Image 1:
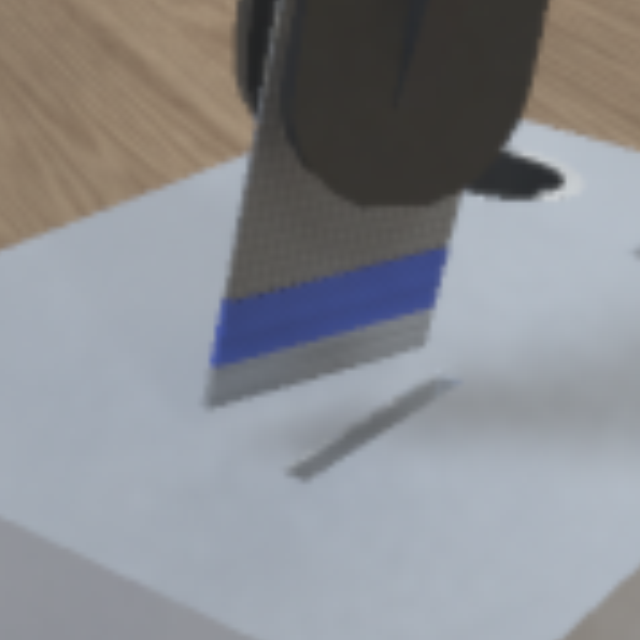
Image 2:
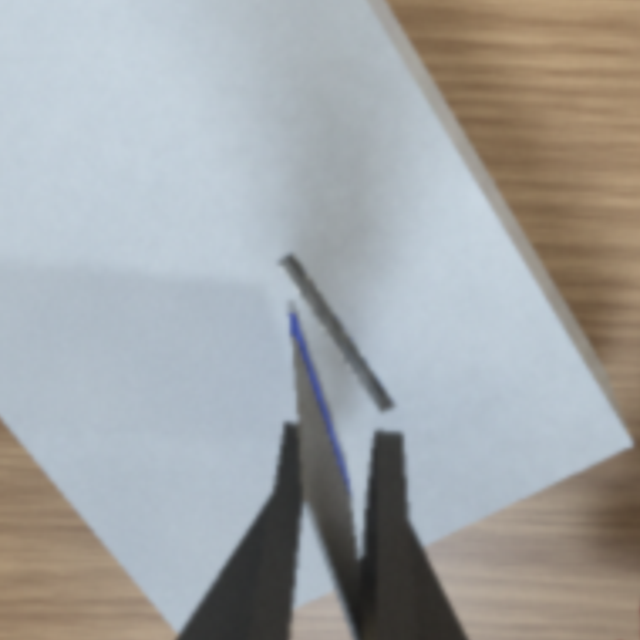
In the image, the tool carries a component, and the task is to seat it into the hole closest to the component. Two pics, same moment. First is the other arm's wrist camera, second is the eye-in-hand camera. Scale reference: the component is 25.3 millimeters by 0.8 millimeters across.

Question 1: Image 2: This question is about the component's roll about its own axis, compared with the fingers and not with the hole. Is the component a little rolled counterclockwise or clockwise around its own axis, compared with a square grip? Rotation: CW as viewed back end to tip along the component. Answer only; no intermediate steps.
Counterclockwise

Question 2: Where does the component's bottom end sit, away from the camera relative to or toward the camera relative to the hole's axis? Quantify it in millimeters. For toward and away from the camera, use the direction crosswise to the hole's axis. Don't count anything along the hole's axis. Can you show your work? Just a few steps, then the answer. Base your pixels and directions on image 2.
Image 2: tip at [318, 381], hole at [338, 335]
Image 1: tip at [317, 375], hole at [376, 423]
Let g be the gap along the axis, d the offset away from image 2's camera, and s the offset to the right in image 2
s ≈ -2.3 mm
In image 2 it looks 6.3 mm out along the axis: 0.46 g + 0.89 d + 0.01 s = 6.3
In image 1 it looks 3.2 mm out along the axis: 0.9 g - 0.21 d - 0.38 s = 3.2
Solving: g = 3.8 mm, d = 5.1 mm
So: Away, 5.1 mm

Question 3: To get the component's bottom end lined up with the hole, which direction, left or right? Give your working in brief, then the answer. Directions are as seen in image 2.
Tip at [318, 381], hole at [338, 335]
Gap along the axis ≈ 3.8 mm
Pushed straight in, it lands at [319, 367]
Its miss has a component of 16.8 px left
Scale that way ≈ 7.37 px/mm
Offset = 16.8 / 7.37 = 2.3 mm
So: Right

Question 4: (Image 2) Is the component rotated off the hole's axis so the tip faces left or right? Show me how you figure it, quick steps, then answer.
Tip at [318, 381]
30 mm back along its center line: [332, 515]
If it were straight, that would be at [307, 519]
The difference has a component of 25.3 px right
At about 9.12 px/mm, that's 25.3 / 9.12 = 2.8 mm
Its back end leans asin(2.8 / 30) = 5° that way, so its tip points left
So: Left

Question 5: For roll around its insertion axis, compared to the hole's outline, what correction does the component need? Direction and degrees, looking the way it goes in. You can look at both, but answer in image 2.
Counterclockwise 15°
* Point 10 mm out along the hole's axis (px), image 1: [394, 316]
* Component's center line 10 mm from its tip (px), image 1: [340, 271]
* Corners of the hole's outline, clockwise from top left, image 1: [283, 470], [439, 373], [459, 380], [305, 479]
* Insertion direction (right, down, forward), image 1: [-0.06, 0.89, 0.46]
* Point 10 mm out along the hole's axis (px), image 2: [336, 371]
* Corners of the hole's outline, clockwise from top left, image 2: [278, 261], [292, 253], [394, 405], [381, 412]
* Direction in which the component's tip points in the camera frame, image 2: [-0.08, -0.36, 0.93]
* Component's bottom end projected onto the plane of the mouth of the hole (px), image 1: [311, 415]

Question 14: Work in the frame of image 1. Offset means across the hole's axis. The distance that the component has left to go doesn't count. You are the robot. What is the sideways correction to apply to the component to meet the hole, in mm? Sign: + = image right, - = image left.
+5.6 mm
